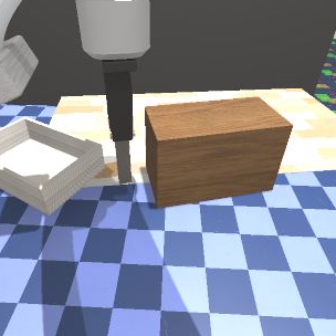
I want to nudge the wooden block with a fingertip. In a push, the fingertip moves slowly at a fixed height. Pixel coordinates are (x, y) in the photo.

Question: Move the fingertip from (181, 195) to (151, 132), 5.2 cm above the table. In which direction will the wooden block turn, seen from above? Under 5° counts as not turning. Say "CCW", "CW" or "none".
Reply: CW

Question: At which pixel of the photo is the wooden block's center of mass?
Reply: (210, 149)
